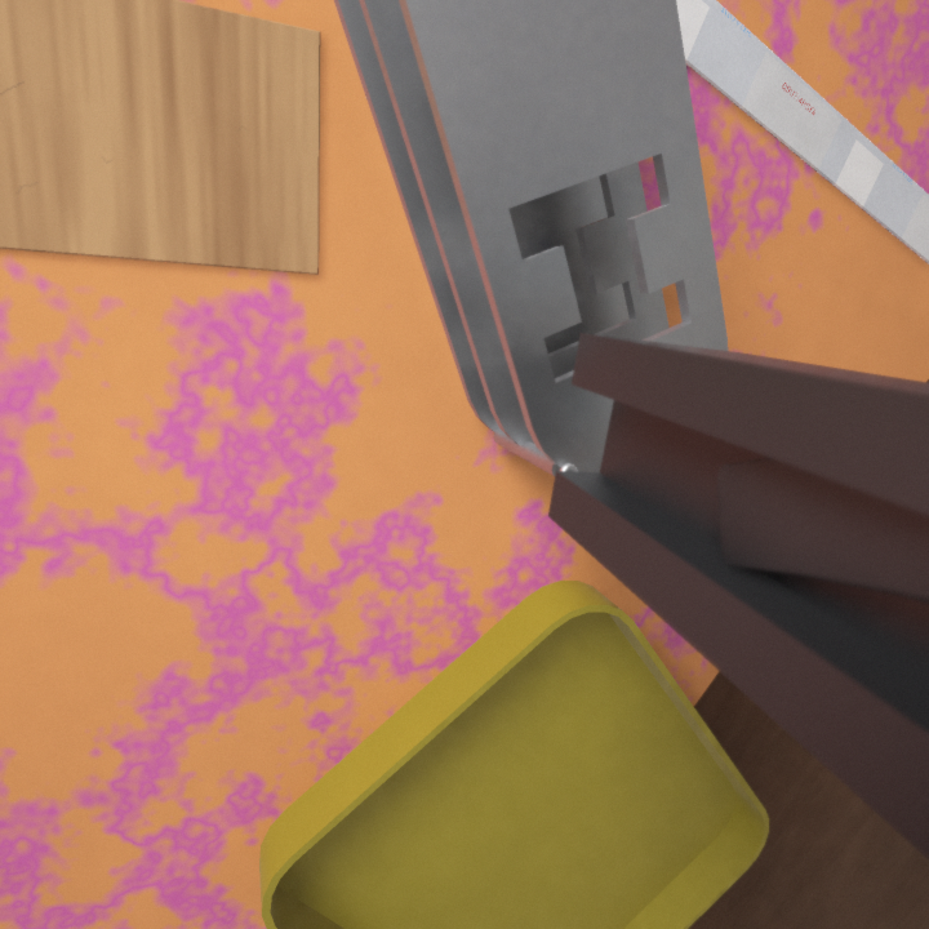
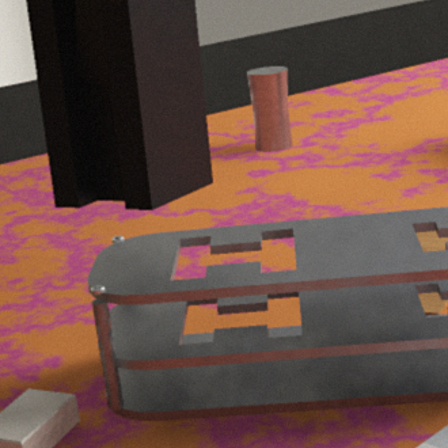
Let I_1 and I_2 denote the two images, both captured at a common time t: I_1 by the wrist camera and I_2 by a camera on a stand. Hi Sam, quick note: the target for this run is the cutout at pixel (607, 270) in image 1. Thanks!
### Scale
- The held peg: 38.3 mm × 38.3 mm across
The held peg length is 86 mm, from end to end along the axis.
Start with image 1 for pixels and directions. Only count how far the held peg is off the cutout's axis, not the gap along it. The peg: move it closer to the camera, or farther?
Closer
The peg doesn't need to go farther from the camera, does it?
No, it doesn't.
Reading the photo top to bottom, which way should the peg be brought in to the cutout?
Toward the top
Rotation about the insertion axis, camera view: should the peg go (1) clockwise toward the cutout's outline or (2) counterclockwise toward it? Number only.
2
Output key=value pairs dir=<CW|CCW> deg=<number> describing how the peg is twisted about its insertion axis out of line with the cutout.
dir=CW deg=27
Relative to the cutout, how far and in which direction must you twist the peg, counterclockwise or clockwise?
Twist it 27° counterclockwise.
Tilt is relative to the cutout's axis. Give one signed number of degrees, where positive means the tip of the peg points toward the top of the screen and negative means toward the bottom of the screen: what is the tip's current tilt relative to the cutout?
2
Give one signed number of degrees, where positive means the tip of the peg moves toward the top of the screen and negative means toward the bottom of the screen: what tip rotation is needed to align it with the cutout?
-2
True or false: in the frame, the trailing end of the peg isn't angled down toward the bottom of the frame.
False
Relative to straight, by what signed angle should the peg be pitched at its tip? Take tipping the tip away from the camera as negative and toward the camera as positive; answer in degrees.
+4°
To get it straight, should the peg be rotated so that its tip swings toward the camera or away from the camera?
Toward the camera
